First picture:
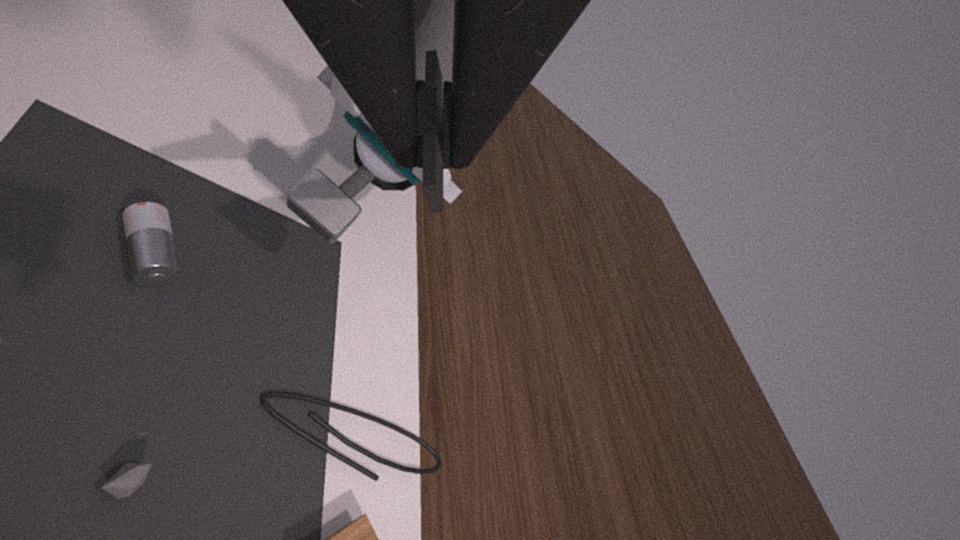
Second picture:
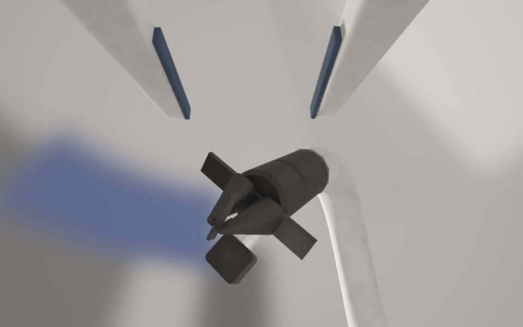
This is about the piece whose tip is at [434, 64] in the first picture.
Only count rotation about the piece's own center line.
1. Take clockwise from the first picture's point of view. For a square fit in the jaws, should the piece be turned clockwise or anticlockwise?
clockwise
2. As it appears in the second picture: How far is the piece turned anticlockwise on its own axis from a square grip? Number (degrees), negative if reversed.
-13
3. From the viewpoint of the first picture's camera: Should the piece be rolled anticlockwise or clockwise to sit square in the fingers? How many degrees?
13 deg clockwise
